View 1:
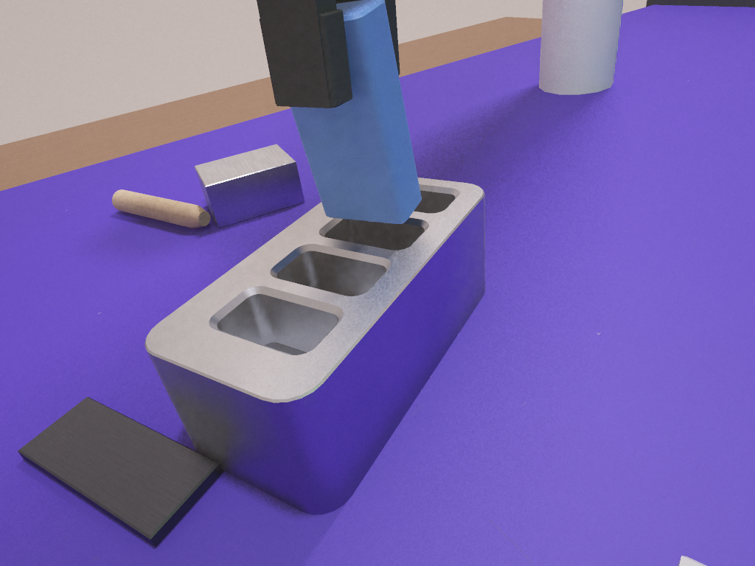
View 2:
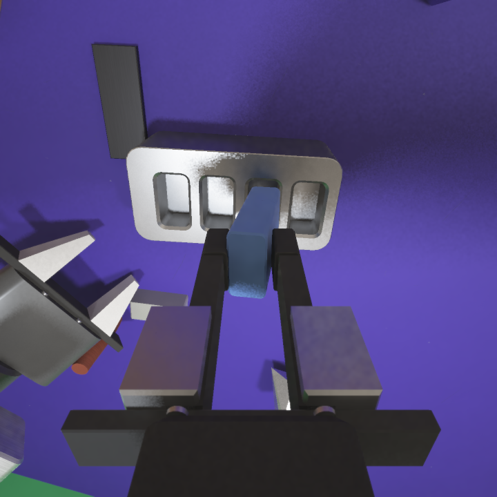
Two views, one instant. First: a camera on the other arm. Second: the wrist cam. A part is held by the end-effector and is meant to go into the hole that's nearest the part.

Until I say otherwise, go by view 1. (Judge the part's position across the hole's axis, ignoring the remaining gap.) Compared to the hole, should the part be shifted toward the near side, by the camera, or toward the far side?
Toward the near side, 1 mm.
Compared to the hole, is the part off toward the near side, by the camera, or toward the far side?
Toward the far side, 1 mm.
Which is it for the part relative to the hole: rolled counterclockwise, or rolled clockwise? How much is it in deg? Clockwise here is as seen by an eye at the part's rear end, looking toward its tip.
3° counterclockwise
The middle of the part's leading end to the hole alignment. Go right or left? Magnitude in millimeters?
1 mm left
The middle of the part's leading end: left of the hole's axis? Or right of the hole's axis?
right
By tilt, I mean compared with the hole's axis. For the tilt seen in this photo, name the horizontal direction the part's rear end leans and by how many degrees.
Left, 6°
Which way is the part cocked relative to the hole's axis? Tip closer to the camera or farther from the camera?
farther
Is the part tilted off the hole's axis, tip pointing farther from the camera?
yes
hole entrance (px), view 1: (373, 228)
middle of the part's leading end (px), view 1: (373, 208)
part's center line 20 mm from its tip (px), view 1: (360, 159)
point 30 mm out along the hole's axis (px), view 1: (362, 151)
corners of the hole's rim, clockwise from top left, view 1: (319, 233), (347, 210), (427, 223), (402, 249)
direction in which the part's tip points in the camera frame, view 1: [0.21, 0.76, 0.62]
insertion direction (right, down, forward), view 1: [0.12, 0.82, 0.56]
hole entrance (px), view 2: (262, 208)
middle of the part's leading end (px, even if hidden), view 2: (264, 213)
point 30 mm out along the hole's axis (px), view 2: (261, 228)
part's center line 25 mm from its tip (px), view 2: (259, 229)
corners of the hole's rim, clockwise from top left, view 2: (248, 180), (280, 182), (275, 233), (245, 231)
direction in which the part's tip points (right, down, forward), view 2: [0.16, -0.46, 0.87]
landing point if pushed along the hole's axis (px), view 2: (265, 208)
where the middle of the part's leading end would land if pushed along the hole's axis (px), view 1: (375, 226)
